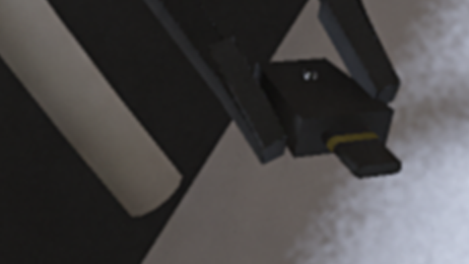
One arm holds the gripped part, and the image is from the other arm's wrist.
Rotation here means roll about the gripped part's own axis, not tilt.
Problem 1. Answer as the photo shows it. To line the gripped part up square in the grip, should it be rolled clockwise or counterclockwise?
counterclockwise
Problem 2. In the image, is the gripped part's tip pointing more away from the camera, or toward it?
toward
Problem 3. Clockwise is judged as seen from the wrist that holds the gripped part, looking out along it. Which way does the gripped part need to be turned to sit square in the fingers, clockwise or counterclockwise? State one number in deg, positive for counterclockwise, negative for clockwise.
-25
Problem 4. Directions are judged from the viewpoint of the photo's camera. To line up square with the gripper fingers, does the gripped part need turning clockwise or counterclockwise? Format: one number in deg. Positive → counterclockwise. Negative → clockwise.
25
